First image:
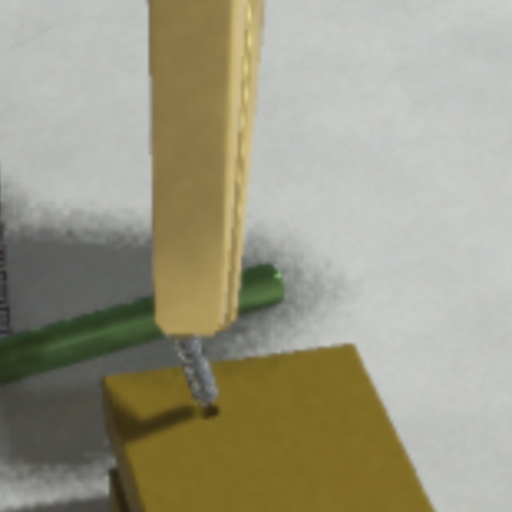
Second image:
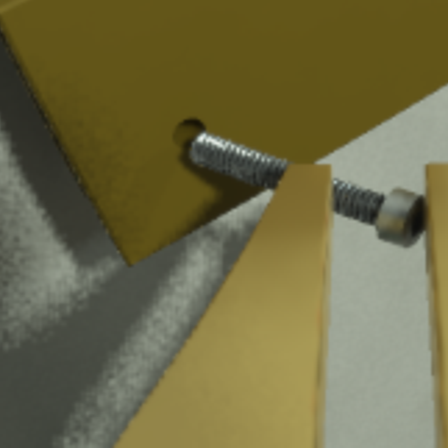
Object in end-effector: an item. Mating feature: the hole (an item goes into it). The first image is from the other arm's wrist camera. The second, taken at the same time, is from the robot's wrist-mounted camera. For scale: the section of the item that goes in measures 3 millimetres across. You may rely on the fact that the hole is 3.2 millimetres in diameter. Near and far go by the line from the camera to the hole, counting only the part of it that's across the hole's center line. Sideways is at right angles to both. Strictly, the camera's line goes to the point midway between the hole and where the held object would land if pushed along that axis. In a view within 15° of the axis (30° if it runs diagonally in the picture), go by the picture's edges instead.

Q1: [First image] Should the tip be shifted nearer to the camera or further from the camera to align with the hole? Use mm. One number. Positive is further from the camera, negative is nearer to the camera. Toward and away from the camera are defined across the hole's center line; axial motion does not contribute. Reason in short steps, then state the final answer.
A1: The first image: tip at (204, 393), hole at (206, 411)
The second image: tip at (199, 147), hole at (189, 133)
Let g be the gap along the axis, d the offset away from the first image's camera, and s the offset to the right in the first image
s ≈ -0.1 mm
In the first image it looks 2.0 mm out along the axis: 0.84 g + 0.54 d = 2.0
In the second image it looks -0.1 mm across the axis (right is positive): -0.94 d + 0.34 s = -0.1
Solving: g = 2.3 mm, d = 0.1 mm
Answer: -0.1
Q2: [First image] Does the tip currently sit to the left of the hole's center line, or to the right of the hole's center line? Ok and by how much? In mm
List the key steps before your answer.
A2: Tip at (204, 393), hole at (206, 411)
Gap along the axis ≈ 2.4 mm
Pushed straight in, it lands at (205, 410)
Its miss has a component of 0.7 px to the left
Scale that way ≈ 8.71 px/mm
Offset = 0.7 / 8.71 = 0.1 mm
Answer: Left, 0.1 mm
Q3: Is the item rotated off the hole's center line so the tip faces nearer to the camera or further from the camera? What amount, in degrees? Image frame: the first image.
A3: Further, 33 deg
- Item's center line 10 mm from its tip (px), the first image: (192, 355)
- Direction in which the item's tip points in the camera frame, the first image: [0.20, 0.54, 0.82]
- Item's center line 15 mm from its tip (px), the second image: (348, 199)
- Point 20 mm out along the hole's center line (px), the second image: (285, 253)
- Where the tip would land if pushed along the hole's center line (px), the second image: (189, 134)
